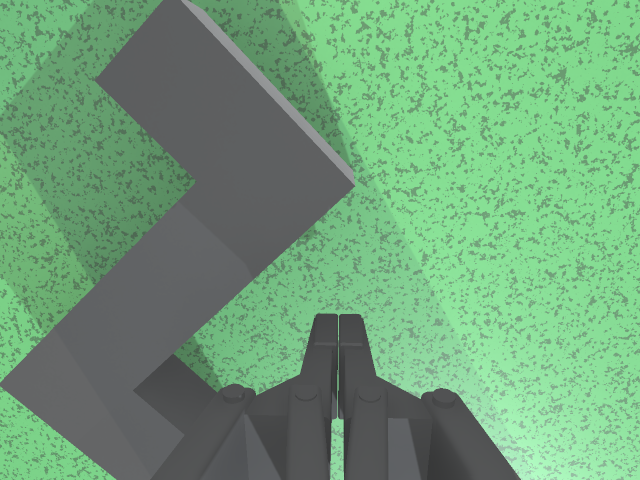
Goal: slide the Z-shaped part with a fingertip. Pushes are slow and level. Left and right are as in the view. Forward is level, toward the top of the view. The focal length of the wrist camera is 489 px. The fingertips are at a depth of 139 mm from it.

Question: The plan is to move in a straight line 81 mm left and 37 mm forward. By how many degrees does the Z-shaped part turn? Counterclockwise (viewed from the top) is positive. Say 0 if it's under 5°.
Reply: 46

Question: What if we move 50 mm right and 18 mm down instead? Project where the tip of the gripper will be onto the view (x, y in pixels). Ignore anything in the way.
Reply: (496, 323)

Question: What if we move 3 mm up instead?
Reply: (338, 355)

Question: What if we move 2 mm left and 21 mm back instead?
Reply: (332, 412)

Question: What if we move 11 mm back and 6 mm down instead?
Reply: (338, 371)
